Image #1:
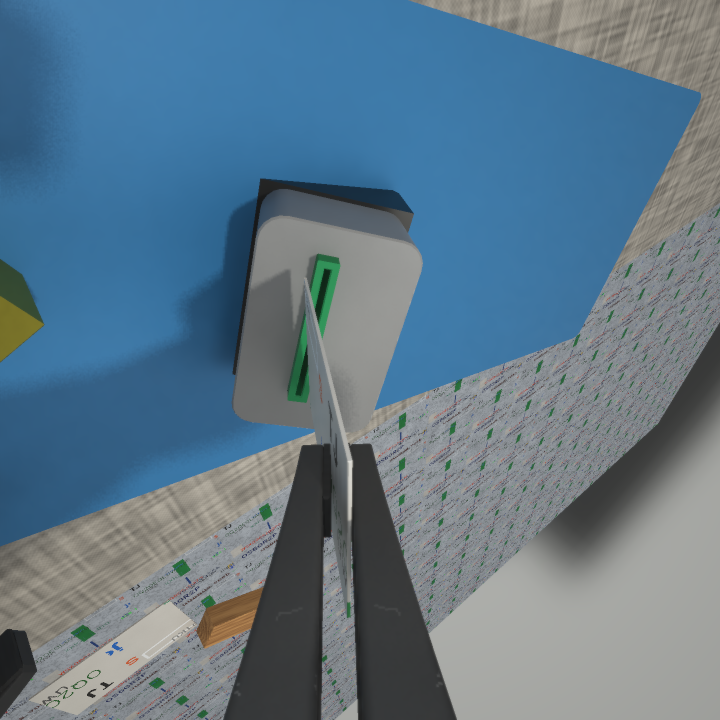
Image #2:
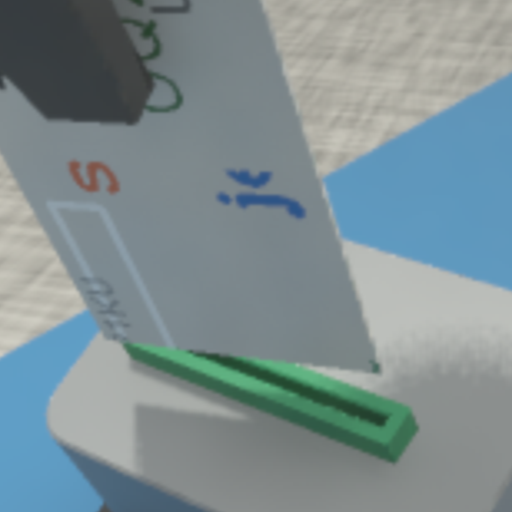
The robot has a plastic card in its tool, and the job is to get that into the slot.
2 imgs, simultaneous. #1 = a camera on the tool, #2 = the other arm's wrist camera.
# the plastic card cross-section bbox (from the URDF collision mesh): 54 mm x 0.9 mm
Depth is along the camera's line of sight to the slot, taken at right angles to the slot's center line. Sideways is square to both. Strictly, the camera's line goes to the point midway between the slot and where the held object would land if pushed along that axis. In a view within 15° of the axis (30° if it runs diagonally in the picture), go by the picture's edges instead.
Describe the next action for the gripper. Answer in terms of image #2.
Swing the plastic card's rear end 3° left and 3° to the near side, pivoting on its tip. Twist it 14° clockwise, as seen from its rear end. Move the plastic card 1.3 mm right and 0.7 mm to the far side. Then push it straight in.

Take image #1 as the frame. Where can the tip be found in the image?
(308, 346)

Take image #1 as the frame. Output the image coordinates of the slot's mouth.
(311, 337)

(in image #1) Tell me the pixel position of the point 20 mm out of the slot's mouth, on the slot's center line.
(314, 367)

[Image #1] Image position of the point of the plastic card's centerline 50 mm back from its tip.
(327, 439)

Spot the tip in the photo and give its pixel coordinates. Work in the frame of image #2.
(238, 355)

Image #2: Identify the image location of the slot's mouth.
(255, 370)

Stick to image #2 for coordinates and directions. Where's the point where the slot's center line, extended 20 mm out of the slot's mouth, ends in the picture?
(218, 302)

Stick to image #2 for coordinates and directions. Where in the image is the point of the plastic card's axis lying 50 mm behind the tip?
(139, 135)

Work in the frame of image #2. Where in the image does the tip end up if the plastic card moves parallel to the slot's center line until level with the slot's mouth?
(250, 377)

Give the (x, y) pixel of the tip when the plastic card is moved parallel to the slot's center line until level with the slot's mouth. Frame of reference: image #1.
(307, 337)

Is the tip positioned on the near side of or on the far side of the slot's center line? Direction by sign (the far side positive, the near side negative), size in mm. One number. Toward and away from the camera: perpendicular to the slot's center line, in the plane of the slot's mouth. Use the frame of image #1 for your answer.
-0.5

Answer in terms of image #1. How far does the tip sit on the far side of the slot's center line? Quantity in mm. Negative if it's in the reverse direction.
-0.5
